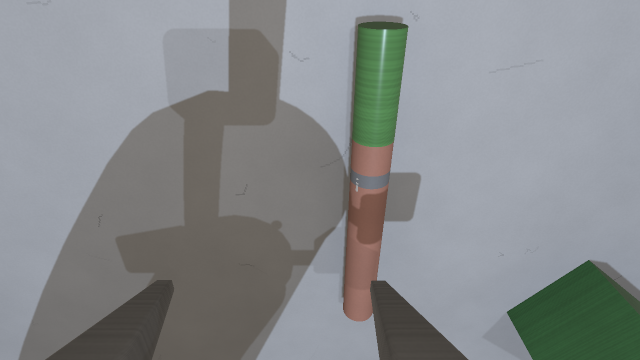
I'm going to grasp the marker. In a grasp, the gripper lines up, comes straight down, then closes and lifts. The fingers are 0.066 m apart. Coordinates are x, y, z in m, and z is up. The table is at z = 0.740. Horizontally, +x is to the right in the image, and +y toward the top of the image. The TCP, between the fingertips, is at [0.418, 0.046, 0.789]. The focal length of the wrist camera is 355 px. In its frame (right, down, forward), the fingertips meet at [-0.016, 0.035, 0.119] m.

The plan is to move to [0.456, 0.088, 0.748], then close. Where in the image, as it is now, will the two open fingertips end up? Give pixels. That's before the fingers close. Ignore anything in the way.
[287, 117] and [464, 120]

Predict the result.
It's held firmly, and lifts cleanly.

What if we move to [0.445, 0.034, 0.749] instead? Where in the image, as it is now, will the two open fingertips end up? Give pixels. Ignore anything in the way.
[269, 231] and [415, 232]

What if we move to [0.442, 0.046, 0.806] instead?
[237, 328] and [459, 328]

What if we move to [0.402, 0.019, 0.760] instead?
[171, 276] and [320, 277]

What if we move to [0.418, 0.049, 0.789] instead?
[170, 277] and [371, 277]

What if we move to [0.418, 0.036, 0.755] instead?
[204, 238] and [357, 239]

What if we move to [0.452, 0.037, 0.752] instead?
[284, 230] and [434, 231]

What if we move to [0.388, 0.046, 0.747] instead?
[135, 209] and [288, 210]
